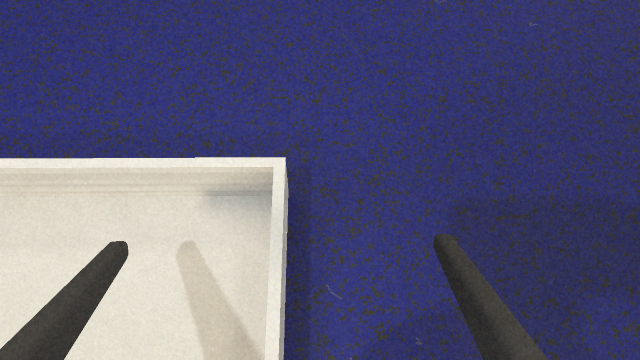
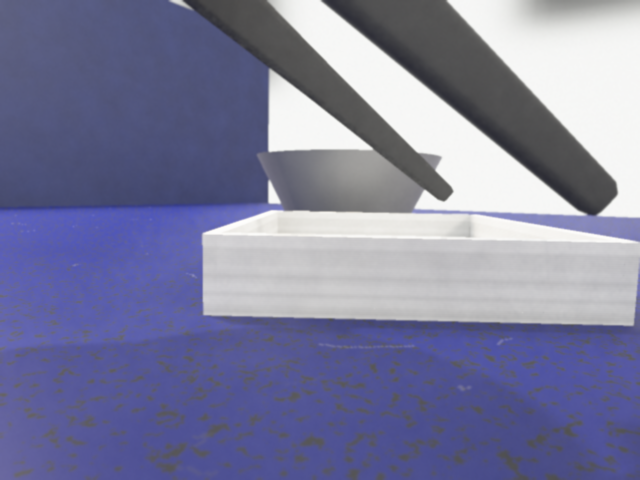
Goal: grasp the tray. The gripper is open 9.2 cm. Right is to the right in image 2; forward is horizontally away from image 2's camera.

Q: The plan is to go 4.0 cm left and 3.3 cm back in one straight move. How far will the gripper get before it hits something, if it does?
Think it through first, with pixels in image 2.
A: Path of the gripper's tip: [496, 198] to [359, 198]
Height above the table: 3.4 cm to 3.4 cm
Nothing is in the way.
Answer: All the way
